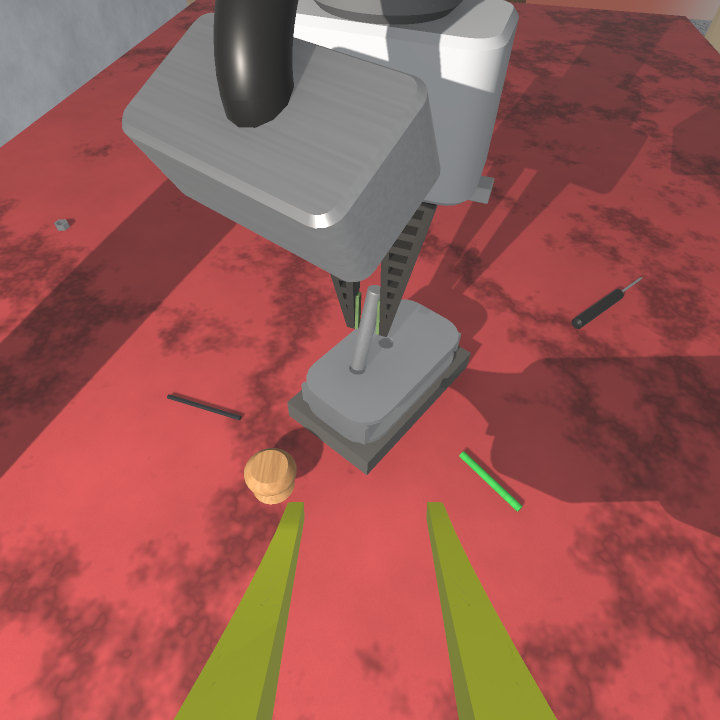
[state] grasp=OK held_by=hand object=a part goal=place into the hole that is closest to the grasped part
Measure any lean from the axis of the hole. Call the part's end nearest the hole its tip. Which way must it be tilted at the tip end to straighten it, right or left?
right
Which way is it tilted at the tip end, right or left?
left
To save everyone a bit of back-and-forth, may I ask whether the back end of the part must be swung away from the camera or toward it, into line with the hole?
Toward
